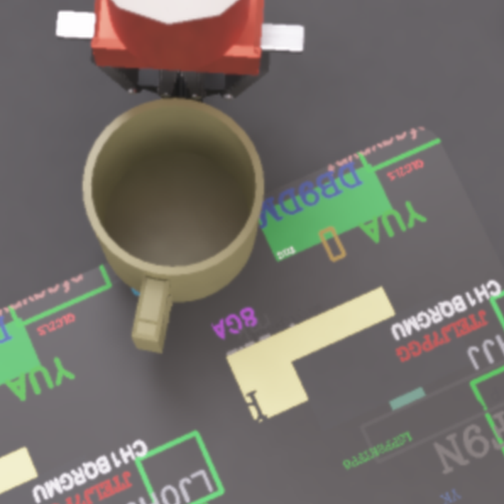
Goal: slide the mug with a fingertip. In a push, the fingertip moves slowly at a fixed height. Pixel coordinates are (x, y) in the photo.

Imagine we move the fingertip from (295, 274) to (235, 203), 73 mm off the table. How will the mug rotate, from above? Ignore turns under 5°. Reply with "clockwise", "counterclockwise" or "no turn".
counterclockwise
